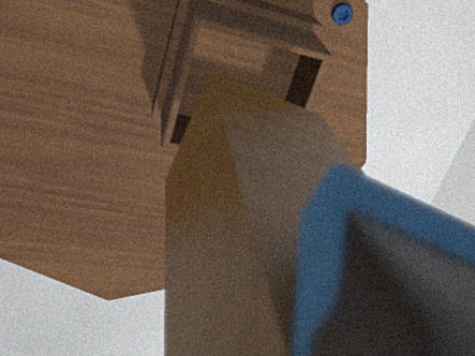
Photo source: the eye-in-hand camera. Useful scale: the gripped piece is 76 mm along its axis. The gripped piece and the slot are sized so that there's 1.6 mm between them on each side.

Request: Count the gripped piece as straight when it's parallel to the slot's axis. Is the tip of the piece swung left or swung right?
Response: It's swung left.
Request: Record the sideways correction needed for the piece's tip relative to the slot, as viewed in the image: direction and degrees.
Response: Right, 2°
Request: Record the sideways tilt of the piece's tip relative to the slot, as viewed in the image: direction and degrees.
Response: Left, 2°
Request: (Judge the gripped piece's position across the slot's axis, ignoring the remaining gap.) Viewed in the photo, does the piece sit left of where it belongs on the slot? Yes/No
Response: Yes
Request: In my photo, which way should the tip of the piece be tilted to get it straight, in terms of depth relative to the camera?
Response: Toward the camera
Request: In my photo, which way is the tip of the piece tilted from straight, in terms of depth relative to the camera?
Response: Away from the camera
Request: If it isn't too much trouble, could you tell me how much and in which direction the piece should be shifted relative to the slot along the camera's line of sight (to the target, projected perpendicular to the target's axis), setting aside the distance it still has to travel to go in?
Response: 4 mm toward the camera
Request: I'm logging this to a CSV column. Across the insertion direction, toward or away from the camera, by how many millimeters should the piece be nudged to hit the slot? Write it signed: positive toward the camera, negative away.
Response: 4
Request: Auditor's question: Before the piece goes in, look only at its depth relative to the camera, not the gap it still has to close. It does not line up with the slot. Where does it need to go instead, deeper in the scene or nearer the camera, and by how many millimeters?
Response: Nearer the camera, 4 mm
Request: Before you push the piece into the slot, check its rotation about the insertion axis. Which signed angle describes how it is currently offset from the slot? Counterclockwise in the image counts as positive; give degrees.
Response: -7°
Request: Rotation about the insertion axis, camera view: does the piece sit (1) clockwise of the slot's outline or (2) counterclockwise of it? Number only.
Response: 1
